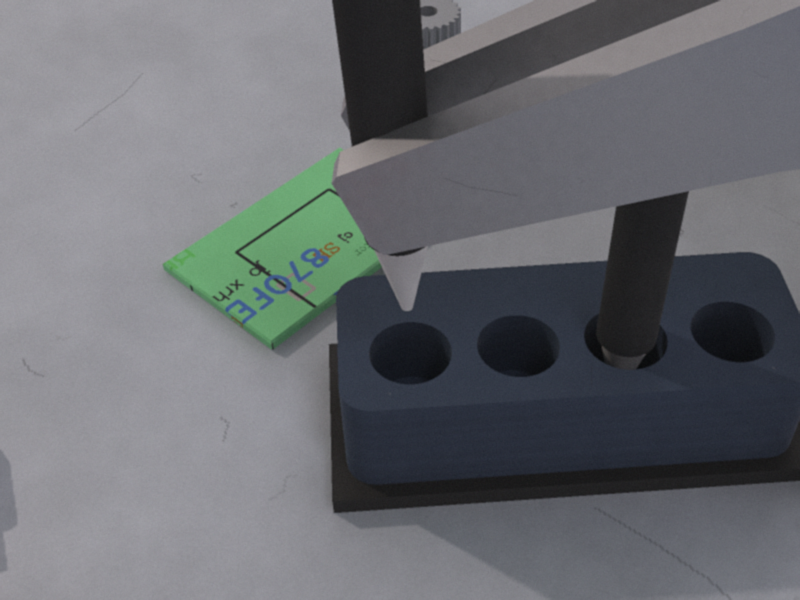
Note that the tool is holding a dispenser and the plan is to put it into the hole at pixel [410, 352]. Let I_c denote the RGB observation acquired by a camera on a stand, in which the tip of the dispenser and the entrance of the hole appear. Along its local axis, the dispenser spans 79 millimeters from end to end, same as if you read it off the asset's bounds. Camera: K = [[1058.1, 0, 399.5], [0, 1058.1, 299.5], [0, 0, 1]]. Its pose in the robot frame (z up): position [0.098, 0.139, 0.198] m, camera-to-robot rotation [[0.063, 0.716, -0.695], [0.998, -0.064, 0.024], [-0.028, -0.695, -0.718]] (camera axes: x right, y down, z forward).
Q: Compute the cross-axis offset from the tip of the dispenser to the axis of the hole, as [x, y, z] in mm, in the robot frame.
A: [-10.6, 0.8, 0.0]

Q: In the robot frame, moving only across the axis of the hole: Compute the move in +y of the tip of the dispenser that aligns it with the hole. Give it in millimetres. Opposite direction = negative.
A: 0.8

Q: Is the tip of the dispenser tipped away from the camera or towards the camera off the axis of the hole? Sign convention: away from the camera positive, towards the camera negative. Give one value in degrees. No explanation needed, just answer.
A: 1

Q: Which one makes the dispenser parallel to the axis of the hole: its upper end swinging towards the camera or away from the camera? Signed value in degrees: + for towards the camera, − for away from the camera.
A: -1

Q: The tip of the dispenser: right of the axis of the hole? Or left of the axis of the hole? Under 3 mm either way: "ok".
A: ok

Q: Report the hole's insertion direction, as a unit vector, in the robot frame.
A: [0.00, 0.00, -1.00]

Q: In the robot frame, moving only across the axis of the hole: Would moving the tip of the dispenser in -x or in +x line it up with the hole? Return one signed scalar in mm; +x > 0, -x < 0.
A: -10.6

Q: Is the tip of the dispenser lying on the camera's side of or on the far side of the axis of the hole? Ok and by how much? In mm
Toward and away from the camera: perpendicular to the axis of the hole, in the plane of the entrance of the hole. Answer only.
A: 10.6 mm to the camera's side

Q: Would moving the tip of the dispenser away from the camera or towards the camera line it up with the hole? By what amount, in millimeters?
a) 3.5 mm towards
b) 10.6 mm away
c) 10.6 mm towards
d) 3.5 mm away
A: b

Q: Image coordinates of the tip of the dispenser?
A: x=407, y=307

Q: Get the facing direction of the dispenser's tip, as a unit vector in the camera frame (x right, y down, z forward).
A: [0.07, 0.68, 0.73]

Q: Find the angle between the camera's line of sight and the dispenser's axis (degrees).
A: 43

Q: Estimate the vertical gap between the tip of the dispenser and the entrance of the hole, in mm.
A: 25.0

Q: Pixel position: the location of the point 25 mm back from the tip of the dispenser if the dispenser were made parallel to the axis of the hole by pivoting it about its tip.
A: x=403, y=205
